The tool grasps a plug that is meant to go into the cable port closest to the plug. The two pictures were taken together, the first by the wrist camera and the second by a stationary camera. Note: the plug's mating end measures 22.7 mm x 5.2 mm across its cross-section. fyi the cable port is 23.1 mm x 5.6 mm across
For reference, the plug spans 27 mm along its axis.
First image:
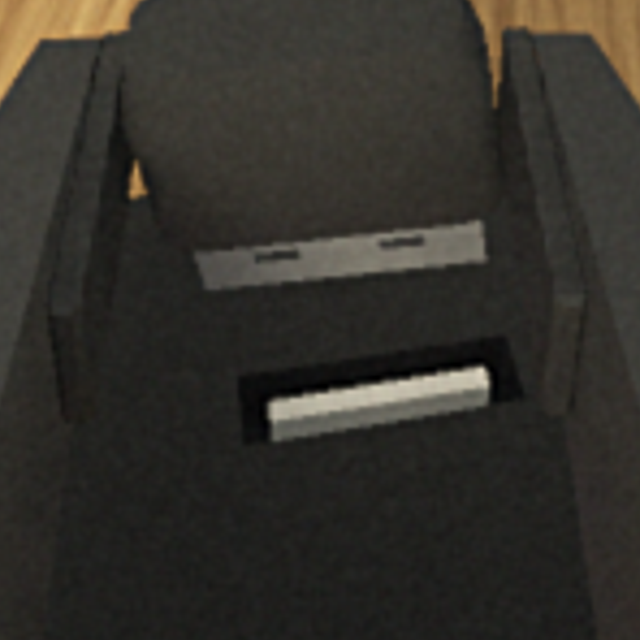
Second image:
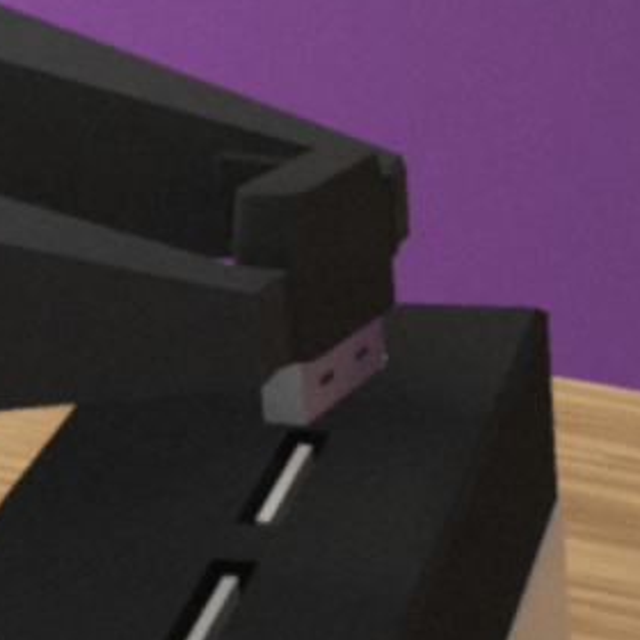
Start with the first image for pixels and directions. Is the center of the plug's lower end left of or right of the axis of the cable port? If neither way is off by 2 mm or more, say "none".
left
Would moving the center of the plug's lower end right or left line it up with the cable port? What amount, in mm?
3 mm right
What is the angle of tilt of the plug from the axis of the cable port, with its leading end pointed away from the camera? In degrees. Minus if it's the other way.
4
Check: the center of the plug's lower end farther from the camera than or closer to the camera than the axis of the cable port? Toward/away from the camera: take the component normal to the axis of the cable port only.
farther
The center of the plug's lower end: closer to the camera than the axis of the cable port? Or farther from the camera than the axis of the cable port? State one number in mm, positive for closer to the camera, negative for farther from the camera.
-5
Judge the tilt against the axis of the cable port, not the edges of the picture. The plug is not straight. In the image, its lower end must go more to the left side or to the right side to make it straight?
left
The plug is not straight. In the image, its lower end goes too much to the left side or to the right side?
right
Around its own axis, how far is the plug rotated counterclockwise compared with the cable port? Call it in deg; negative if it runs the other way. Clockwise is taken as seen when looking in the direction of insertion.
-8
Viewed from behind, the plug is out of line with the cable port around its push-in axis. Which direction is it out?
Clockwise
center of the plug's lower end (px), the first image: (344, 247)
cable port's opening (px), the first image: (380, 387)
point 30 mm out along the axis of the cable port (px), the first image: (390, 129)
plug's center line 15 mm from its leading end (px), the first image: (317, 127)
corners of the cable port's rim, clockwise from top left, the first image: (236, 376), (506, 334), (525, 399), (243, 446)
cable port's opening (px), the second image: (284, 476)
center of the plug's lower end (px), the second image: (327, 394)
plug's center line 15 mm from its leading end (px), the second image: (317, 271)
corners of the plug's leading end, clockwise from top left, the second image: (264, 423), (346, 364), (385, 366), (306, 426)
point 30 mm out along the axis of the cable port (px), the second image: (258, 247)
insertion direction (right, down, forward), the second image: [0.06, 0.90, 0.42]
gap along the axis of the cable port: 10 mm
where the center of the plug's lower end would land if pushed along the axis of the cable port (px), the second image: (334, 469)
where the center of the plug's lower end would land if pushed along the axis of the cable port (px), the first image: (343, 326)
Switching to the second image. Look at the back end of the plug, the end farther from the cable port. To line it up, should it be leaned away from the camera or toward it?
Toward it
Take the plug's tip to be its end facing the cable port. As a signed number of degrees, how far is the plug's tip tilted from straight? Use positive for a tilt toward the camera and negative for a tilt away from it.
+9°
